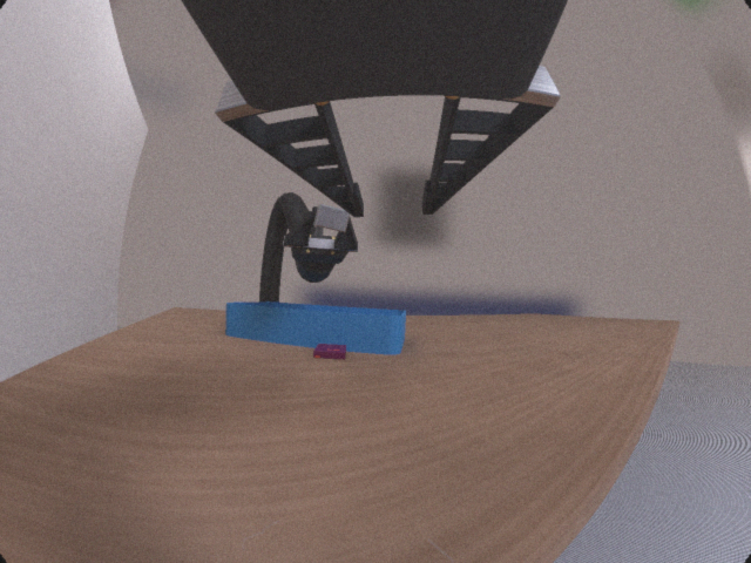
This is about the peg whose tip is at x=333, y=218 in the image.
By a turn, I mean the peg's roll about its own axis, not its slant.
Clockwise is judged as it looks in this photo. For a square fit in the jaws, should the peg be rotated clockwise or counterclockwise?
counterclockwise
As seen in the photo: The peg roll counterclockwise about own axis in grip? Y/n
no
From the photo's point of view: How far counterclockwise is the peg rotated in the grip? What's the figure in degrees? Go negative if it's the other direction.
-8
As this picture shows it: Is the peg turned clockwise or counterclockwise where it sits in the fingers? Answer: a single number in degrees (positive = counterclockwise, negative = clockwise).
-8
